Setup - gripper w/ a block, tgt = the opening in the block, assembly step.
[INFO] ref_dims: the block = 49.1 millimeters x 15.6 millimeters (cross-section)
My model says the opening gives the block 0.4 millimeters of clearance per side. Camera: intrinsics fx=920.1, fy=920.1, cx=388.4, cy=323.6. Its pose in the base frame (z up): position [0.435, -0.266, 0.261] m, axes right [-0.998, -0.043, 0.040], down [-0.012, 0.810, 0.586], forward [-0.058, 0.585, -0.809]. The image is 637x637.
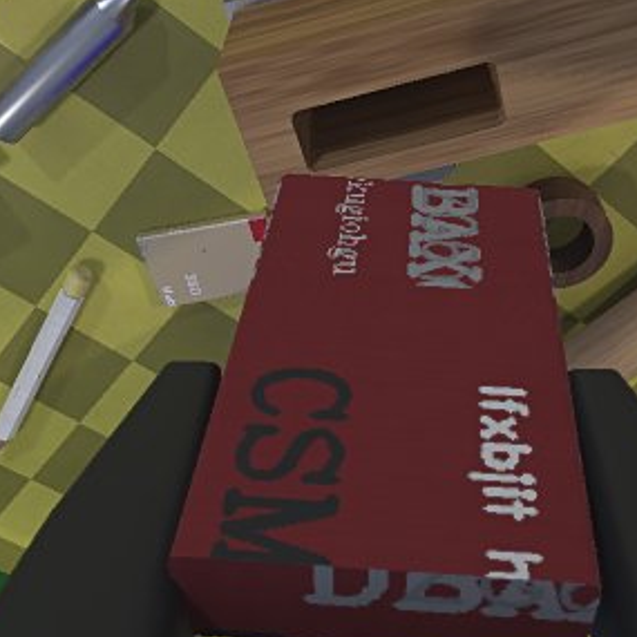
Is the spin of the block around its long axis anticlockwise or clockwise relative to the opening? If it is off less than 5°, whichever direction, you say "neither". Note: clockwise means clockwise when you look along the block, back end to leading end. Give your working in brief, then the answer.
Across its leading end, its midline runs from (280, 208) to (535, 224)
Matched to the opening, that would run from (287, 239) to (535, 192)
So it's rolled about 17° clockwise
Final answer: Clockwise
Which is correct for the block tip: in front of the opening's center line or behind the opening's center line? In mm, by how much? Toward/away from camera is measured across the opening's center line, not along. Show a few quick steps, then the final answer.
Leading end at (408, 216), opening at (399, 118)
Gap along the axis ≈ 51.8 mm
Pushed straight in, it lands at (395, 109)
Its miss has a component of 9.6 px toward the viewer
Scale that way ≈ 3.95 px/mm
Offset = 9.6 / 3.95 = 2.4 mm
Final answer: 2.4 mm in front
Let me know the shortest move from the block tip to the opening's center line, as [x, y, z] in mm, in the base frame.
[-0.9, 2.3, 0.0]
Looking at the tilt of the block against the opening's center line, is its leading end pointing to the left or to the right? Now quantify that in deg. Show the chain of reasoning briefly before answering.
Leading end at (408, 216)
50 mm back along its center line: (396, 391)
If it were straight, that would be at (427, 382)
The difference has a component of 31.7 px to the left
At about 6.72 px/mm, that's 31.7 / 6.72 = 4.7 mm
Its back end leans asin(4.7 / 50) = 5° that way, so its leading end points to the right
Final answer: 5° right
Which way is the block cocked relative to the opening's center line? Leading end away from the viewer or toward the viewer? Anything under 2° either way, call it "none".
none
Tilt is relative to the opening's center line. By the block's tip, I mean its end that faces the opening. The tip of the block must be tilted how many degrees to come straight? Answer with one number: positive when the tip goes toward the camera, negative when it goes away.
-2°
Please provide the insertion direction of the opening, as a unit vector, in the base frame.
[0.00, 0.00, -1.00]
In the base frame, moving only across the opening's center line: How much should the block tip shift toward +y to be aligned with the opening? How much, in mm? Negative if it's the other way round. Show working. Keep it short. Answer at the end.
Move to the right ≈ 0.5 mm, along [-0.99, -0.16, 0.00]
Move away from the viewer ≈ 2.4 mm, along [-0.16, 0.99, 0.00]
y: 0.5 × -0.16 + 2.4 × 0.99 = 2.3 mm
Final answer: 2.3
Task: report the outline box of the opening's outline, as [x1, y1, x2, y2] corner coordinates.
[288, 59, 507, 173]
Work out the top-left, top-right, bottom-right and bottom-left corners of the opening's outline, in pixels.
(288, 113), (495, 59), (507, 124), (309, 173)
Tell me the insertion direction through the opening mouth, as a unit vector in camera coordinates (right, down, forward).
[-0.04, -0.59, 0.81]
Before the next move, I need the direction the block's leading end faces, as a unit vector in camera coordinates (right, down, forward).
[0.05, -0.62, 0.79]
